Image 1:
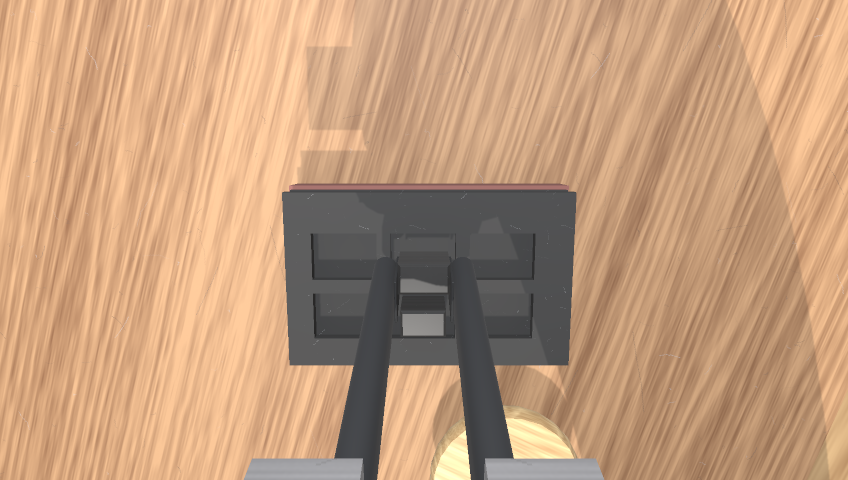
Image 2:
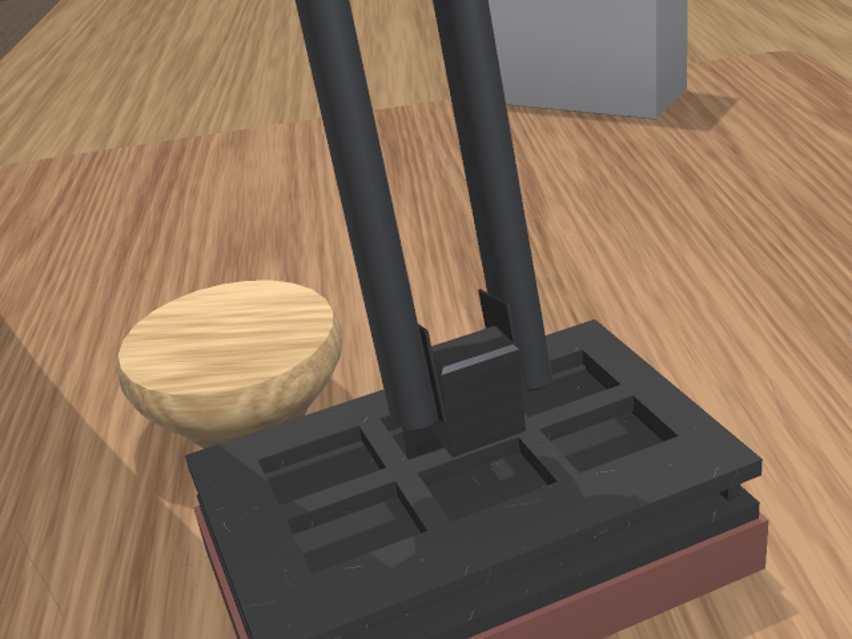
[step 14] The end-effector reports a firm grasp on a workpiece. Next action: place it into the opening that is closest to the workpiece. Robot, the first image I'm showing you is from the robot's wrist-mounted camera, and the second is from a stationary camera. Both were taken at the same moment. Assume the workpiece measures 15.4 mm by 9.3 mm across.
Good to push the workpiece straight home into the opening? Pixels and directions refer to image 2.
Yes. It's lined up and straight, so slide it straight in.
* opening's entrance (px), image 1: (423, 257)
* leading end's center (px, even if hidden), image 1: (423, 265)
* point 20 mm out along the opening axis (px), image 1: (423, 269)
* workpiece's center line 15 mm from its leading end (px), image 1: (423, 275)
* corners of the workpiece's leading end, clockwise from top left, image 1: (403, 253), (444, 253), (444, 276), (403, 276)
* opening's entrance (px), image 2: (486, 477)
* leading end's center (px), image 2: (479, 434)
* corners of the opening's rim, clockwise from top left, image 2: (417, 473), (518, 436), (557, 481), (451, 521)
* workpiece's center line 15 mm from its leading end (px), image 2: (471, 369)
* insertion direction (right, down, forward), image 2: [0.11, 0.85, 0.51]
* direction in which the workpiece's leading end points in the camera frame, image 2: [0.11, 0.85, 0.51]
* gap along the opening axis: 10 mm
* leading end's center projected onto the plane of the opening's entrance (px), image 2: (483, 475)
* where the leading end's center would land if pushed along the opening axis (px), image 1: (423, 258)
